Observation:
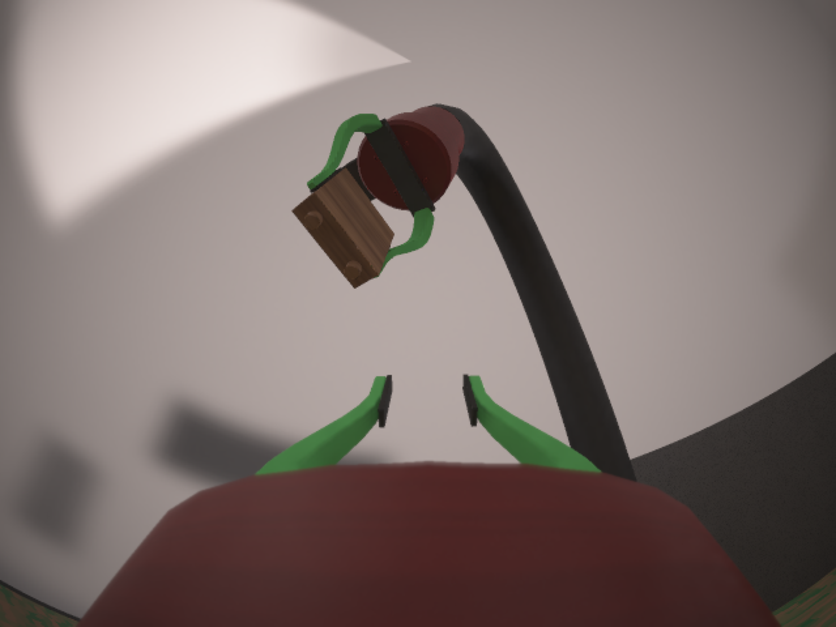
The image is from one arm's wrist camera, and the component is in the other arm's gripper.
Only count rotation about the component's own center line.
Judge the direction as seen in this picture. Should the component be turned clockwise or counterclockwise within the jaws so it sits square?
clockwise
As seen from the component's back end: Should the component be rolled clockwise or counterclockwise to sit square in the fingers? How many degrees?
counterclockwise, 6°
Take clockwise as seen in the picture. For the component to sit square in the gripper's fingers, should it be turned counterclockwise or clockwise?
clockwise
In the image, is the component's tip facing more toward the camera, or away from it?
toward
